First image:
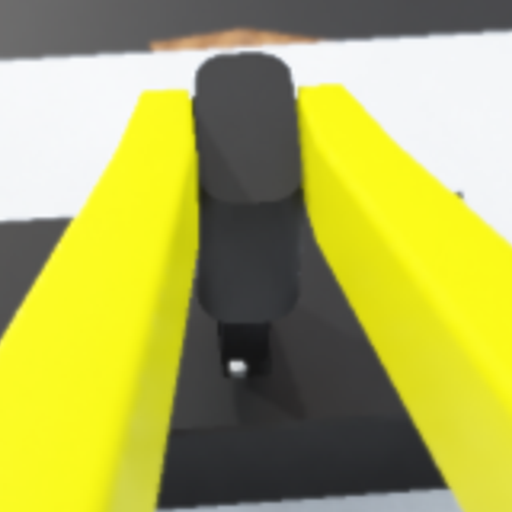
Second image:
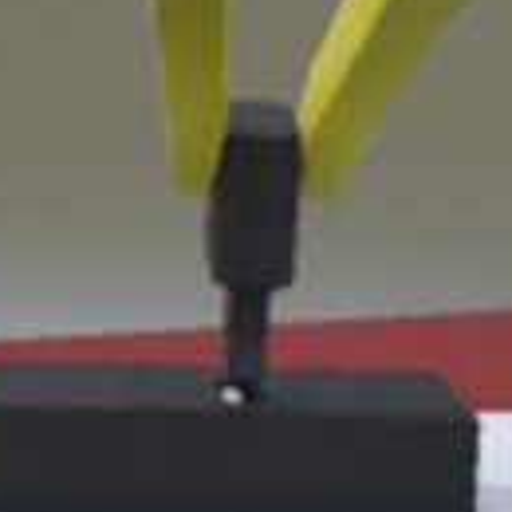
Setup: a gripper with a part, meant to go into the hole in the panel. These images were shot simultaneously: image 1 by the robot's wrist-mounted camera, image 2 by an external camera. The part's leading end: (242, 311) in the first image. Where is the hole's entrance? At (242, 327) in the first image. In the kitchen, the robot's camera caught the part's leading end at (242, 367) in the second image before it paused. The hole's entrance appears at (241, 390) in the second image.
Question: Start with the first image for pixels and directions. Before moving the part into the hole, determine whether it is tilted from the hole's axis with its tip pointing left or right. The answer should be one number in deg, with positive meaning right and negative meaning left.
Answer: 0
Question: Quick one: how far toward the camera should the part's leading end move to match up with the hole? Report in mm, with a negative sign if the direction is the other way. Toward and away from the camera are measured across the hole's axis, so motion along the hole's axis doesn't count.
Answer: -0.3
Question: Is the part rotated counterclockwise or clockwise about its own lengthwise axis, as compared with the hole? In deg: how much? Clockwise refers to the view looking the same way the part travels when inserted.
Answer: clockwise, 2°
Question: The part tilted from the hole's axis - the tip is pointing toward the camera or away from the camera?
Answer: away
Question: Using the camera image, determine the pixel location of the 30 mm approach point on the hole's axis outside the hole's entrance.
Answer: (245, 122)
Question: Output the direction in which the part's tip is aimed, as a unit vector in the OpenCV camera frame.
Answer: [0.00, 0.68, 0.73]
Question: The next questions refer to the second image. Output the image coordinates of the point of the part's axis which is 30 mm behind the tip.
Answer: (257, 122)
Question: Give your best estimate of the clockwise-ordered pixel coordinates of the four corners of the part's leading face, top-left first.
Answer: (220, 352), (257, 353), (266, 382), (227, 381)
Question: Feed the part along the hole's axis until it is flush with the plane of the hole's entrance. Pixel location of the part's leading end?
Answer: (241, 391)
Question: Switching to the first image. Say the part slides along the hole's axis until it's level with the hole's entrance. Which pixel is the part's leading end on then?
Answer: (242, 329)
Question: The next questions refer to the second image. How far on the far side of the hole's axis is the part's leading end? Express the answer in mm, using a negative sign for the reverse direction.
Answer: -0.3
